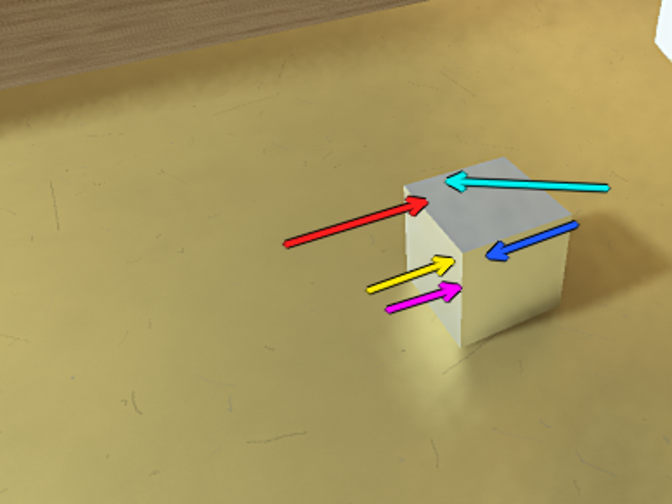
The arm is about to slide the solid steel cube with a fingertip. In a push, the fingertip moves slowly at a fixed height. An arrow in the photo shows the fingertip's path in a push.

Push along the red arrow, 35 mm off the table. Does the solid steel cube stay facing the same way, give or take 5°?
No.
